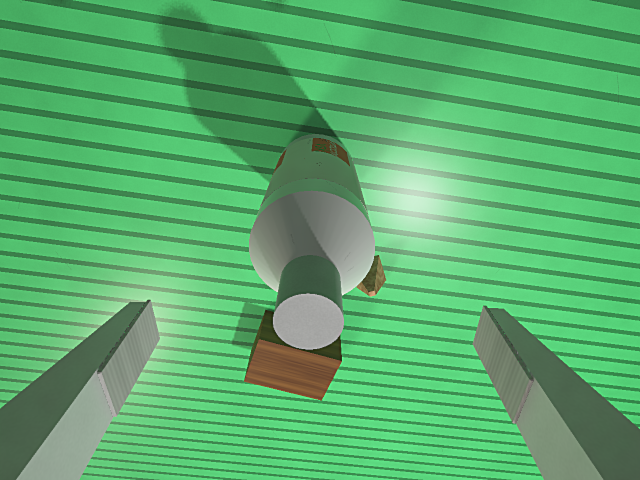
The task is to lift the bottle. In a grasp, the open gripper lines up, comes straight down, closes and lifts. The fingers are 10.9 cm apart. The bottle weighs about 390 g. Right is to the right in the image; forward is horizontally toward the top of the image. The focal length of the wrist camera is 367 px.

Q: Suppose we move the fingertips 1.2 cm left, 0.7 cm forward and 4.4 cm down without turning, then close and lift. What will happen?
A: A finger catches its edge, and pushes it aside.

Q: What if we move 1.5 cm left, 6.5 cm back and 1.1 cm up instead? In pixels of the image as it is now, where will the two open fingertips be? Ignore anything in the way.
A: (140, 467) and (416, 471)

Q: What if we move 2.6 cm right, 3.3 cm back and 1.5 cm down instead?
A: (248, 357) and (509, 362)

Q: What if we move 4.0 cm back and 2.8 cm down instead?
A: (198, 349) and (437, 353)

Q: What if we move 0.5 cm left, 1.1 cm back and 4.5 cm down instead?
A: (188, 274) and (424, 278)

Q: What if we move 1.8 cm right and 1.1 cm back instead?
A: (213, 344) and (522, 349)

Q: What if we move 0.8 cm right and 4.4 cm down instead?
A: (214, 255) and (459, 259)

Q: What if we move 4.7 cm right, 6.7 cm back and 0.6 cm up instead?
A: (298, 457) and (564, 461)

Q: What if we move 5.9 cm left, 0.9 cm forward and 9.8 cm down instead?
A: (118, 193) and (310, 196)
